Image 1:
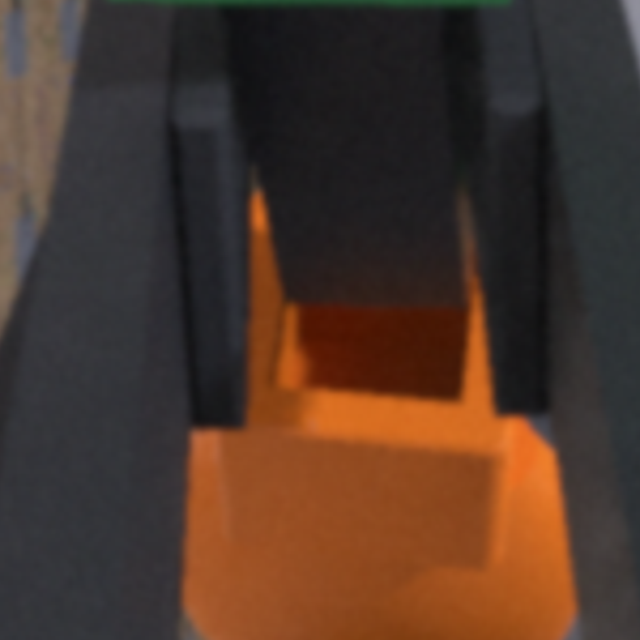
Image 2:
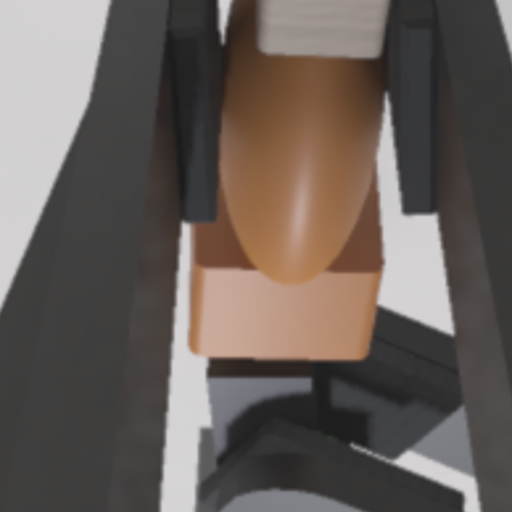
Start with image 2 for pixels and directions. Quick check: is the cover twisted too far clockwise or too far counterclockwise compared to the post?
counterclockwise

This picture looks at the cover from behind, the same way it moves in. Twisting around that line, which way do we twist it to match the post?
Clockwise.

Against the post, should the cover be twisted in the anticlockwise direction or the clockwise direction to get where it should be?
clockwise

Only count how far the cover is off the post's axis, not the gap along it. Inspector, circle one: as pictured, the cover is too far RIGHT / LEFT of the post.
Right

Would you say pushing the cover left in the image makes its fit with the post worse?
No

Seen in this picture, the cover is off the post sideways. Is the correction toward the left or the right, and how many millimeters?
Toward the left, 1.8 mm

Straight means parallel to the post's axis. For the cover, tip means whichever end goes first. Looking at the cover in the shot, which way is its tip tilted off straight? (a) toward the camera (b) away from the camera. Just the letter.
a

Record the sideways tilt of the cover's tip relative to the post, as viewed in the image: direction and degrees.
Left, 6.6°
